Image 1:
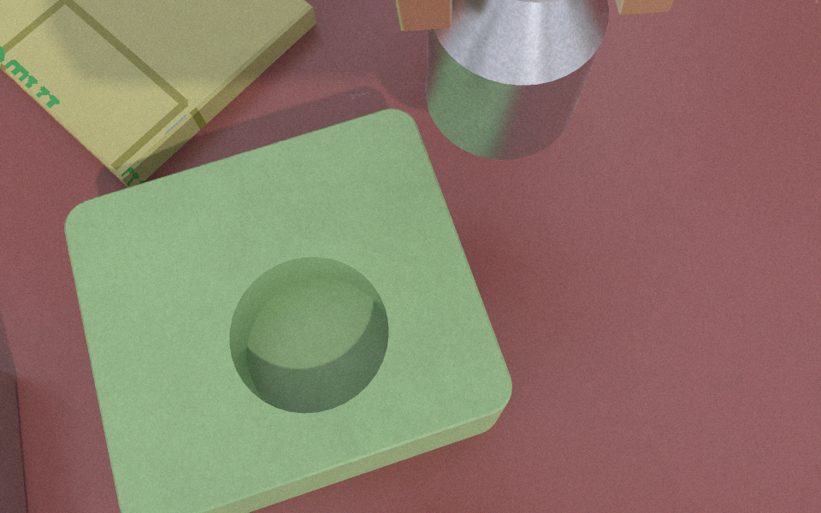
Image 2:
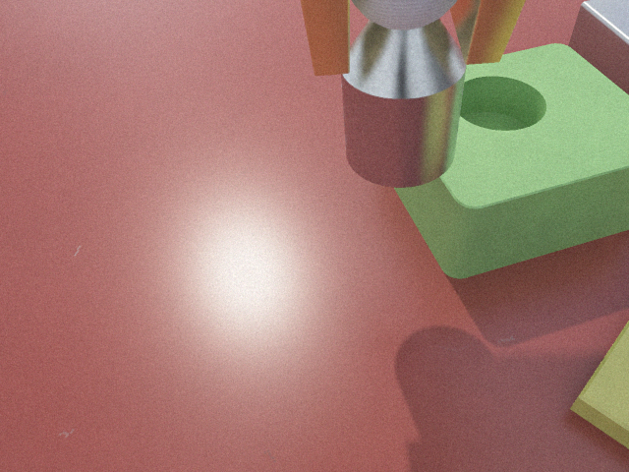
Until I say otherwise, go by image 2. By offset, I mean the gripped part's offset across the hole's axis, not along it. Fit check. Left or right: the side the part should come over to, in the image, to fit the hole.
Right
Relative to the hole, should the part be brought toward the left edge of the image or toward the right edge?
It should be brought toward the right edge.
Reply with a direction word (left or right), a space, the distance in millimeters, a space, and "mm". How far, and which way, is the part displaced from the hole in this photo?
left 19.9 mm
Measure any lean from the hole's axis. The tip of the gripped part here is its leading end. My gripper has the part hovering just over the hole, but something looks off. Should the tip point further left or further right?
Further left.
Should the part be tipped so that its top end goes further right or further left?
right
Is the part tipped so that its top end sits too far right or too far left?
left
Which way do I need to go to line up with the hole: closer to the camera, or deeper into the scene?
Deeper into the scene.
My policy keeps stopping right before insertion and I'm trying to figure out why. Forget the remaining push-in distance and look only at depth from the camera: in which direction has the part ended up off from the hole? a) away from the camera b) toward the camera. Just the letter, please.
b
